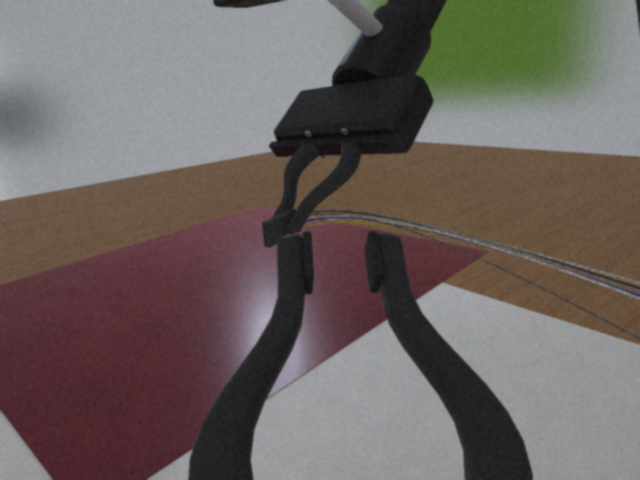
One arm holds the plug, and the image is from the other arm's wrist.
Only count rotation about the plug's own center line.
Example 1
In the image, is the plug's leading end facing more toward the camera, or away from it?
Toward

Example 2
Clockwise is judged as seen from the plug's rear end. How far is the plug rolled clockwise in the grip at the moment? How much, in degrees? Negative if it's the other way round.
-8

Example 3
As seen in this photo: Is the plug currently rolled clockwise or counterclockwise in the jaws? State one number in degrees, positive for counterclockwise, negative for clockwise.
-8

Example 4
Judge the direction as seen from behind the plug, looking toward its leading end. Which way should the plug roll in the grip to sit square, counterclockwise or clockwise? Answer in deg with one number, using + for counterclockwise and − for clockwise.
-8
